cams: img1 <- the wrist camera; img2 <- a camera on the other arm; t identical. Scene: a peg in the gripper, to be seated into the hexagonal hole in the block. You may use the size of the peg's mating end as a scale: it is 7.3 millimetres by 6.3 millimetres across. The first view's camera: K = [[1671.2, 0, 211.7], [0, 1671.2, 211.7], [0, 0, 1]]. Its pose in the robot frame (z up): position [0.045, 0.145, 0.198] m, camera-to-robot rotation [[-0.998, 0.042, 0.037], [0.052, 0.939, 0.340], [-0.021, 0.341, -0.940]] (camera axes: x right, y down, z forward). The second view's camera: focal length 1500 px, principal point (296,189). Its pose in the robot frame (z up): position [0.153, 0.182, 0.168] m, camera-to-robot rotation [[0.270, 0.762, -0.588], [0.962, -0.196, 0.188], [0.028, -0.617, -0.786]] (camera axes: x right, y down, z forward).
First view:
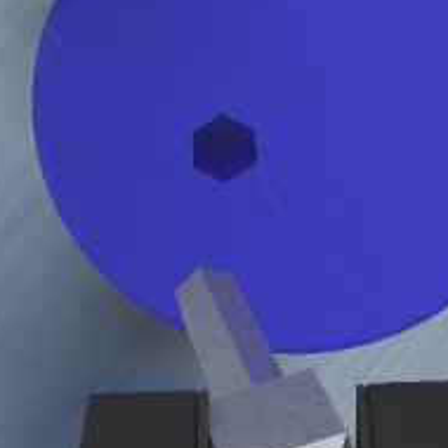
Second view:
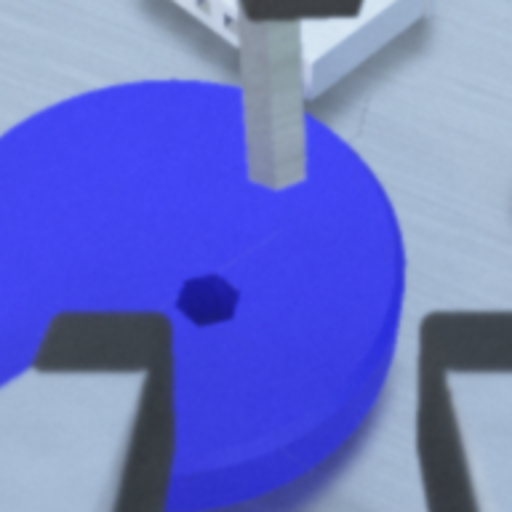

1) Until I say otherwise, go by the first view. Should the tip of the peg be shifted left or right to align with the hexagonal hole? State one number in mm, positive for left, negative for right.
-1
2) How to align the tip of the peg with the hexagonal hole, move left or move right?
Right
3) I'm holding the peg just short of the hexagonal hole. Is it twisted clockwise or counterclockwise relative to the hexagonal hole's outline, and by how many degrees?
Counterclockwise, 12 degrees.
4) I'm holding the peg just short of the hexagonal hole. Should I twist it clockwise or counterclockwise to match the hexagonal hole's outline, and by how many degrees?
Clockwise, 12 degrees.
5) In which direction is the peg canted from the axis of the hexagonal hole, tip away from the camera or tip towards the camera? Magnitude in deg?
2° away
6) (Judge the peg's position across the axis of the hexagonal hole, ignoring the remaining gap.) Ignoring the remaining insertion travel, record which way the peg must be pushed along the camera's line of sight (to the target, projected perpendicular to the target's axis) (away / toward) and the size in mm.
Toward, 8 mm
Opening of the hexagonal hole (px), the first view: (224,149)
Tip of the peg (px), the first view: (208,297)
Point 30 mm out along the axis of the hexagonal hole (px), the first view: (219,241)
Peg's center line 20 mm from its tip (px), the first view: (243,376)
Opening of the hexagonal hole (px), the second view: (208,299)
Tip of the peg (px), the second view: (277,169)
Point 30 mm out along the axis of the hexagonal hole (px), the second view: (203,145)
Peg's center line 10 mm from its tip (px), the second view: (273,98)
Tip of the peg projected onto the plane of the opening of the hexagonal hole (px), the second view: (273,296)
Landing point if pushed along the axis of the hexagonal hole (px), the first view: (213,214)
